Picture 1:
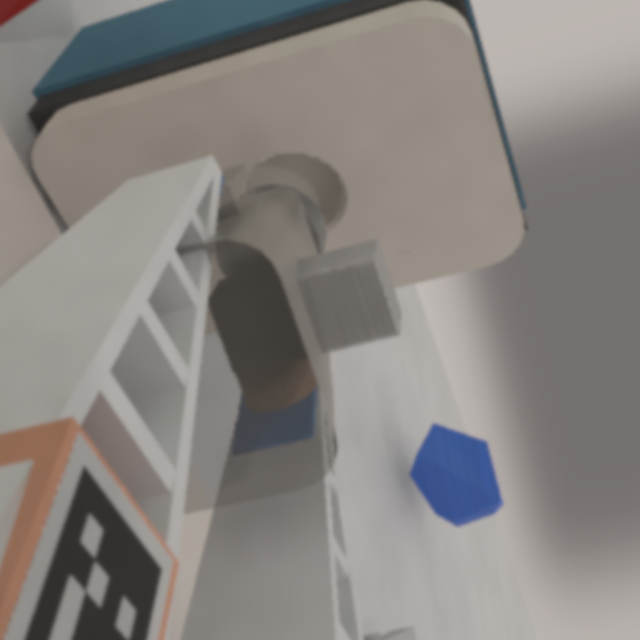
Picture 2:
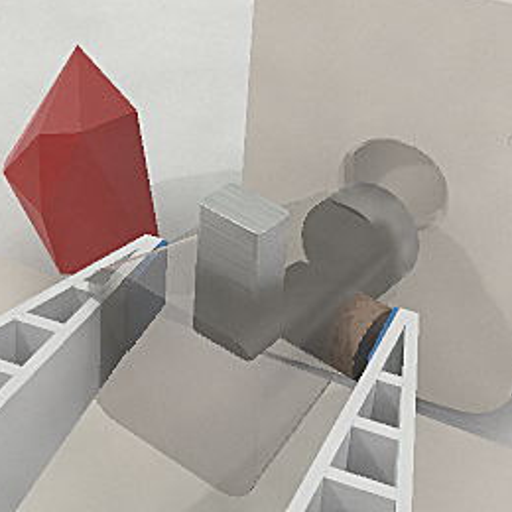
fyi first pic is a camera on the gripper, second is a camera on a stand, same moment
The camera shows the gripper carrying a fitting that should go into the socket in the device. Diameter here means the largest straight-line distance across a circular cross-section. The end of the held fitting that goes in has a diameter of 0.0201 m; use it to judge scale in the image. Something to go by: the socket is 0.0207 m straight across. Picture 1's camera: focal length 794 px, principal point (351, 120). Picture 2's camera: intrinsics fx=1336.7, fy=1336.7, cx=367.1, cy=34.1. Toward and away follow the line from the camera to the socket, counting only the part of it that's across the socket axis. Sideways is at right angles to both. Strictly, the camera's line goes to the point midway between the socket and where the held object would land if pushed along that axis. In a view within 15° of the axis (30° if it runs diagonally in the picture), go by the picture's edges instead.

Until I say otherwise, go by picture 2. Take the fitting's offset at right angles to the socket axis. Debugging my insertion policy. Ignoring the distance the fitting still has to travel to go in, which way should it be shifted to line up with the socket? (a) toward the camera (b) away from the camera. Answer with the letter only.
a

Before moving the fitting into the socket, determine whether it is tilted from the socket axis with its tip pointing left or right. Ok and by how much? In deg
Right, 17°
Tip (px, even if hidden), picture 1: (276, 230)
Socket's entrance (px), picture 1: (293, 197)
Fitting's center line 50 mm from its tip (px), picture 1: (210, 359)
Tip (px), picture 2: (376, 229)
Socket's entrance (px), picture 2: (392, 190)
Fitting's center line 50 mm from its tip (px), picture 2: (195, 362)
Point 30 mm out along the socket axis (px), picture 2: (340, 278)
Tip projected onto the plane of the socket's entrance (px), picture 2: (392, 202)
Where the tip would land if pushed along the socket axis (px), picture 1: (281, 202)

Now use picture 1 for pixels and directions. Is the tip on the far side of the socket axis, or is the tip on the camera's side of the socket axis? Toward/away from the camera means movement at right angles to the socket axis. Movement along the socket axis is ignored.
Far side

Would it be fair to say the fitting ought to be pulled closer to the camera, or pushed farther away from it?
pulled
